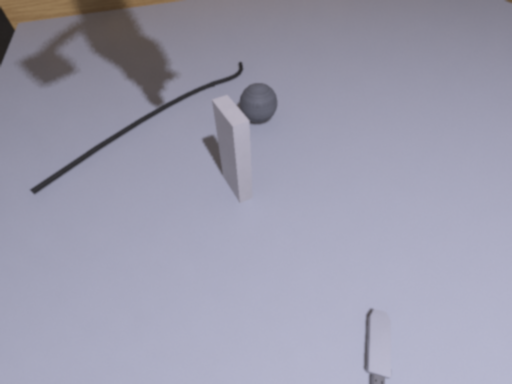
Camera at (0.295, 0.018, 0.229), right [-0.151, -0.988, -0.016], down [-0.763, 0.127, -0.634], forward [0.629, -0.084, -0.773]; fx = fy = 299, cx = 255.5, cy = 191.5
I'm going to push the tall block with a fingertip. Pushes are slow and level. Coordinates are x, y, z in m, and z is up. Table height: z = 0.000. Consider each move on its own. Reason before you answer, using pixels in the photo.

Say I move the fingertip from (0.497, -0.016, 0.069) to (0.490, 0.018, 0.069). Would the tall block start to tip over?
Center of mass: (234, 153)
Path: (263, 125) to (224, 135)
The push is 0.069 m up, and the edge of the base is 0.008 m past the center of mass.
Tipping takes table friction over about 0.1, and most tables have more.
Answer: Yes

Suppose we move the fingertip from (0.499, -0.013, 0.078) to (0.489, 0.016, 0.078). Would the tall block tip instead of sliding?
Center of mass: (234, 153)
Path: (258, 115) to (225, 126)
The push is 0.078 m up, and the edge of the base is 0.007 m past the center of mass.
Tipping takes table friction over about 0.1, and most tables have more.
Answer: Yes
